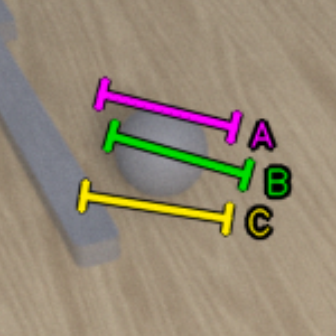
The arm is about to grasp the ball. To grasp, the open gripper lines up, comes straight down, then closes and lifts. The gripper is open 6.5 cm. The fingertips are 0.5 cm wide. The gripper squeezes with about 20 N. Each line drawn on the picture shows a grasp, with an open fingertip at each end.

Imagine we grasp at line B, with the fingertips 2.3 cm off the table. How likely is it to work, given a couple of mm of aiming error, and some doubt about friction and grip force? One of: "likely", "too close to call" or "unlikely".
likely
